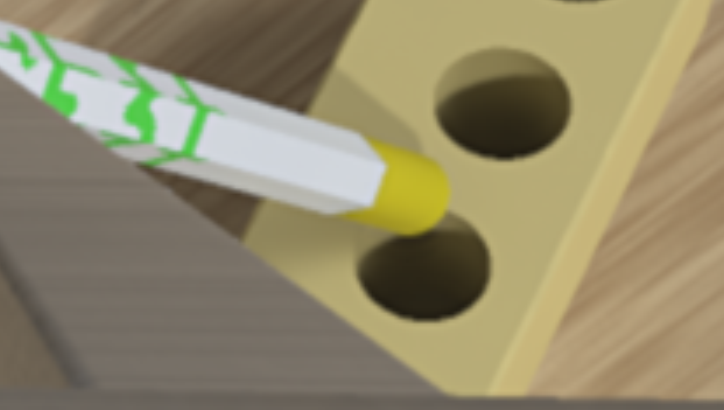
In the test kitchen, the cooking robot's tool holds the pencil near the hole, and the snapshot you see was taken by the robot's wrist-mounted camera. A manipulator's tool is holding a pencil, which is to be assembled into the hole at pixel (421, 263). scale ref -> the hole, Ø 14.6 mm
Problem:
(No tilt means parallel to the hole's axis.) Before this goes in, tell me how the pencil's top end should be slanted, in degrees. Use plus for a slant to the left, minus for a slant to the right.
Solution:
-29°
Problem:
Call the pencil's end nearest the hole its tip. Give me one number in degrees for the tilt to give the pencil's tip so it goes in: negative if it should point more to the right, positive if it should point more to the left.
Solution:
+29°
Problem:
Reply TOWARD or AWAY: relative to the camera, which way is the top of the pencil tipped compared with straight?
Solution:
TOWARD
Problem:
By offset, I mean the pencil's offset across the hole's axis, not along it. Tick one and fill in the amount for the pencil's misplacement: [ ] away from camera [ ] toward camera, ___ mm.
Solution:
Away from camera, 7.9 mm
